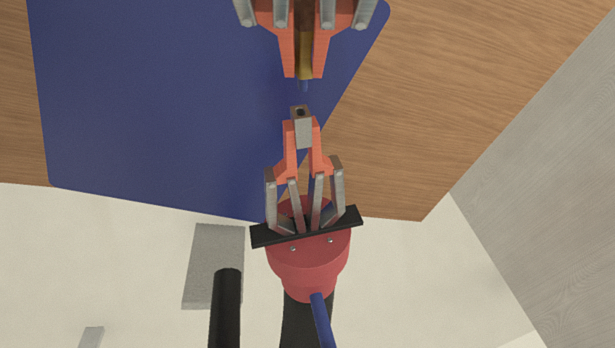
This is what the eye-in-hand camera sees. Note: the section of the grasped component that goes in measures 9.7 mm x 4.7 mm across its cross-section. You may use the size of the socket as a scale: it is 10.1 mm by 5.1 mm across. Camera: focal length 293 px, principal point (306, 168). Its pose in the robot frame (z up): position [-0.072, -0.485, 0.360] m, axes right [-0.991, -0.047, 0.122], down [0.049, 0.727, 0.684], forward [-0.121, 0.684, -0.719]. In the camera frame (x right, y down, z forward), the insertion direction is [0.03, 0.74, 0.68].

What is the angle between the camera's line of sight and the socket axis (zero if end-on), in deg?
58.5 degrees

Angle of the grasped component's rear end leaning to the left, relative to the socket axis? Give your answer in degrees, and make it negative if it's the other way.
-3.5

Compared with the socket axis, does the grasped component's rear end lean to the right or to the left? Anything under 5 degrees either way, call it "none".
none

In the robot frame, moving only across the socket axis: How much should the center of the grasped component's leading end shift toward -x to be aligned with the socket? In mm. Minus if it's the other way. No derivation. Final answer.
-2

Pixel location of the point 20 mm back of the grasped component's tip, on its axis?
(302, 56)

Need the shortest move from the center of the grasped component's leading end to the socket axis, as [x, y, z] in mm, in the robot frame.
[2.2, 0.1, 3.9]

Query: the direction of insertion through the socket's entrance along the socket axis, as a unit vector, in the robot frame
[-0.08, 1.00, 0.02]

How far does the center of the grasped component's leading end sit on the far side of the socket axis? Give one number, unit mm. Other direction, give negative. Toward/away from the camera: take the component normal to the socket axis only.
4

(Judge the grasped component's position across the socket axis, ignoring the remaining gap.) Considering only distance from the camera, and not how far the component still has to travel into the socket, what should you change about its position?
Move it closer to the camera

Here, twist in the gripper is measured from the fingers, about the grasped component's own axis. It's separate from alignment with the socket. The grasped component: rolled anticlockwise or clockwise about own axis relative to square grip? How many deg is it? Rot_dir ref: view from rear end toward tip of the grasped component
Unclear from this view: somewhere between 1.0 degrees anticlockwise and 30.0 degrees anticlockwise. I'd look again from closer, or from another side.

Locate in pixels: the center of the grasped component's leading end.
(302, 88)

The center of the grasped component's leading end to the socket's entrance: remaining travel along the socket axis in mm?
14 mm

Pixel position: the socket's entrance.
(300, 111)

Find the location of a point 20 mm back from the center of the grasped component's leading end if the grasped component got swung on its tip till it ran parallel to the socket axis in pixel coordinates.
(300, 57)

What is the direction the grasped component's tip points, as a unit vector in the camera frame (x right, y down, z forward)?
[-0.03, 0.78, 0.63]

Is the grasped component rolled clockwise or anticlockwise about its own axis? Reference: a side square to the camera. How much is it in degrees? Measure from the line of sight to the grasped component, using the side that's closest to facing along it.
Unclear from this view: probably between 4.0 degrees clockwise and 26.0 degrees anticlockwise. A closer look or another angle would help.

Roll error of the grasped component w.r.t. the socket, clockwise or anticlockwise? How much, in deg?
Can't tell exactly from this view: probably between 2.0 degrees clockwise and 27.0 degrees anticlockwise. A closer look or another angle would help.

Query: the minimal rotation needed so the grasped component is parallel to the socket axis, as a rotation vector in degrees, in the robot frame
[-3, 0, 4]

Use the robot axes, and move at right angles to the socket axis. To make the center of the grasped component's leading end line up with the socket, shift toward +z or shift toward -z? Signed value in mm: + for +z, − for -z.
4

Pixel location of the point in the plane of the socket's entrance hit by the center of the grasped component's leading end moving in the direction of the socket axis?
(303, 108)

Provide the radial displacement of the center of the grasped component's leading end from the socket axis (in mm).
4 mm
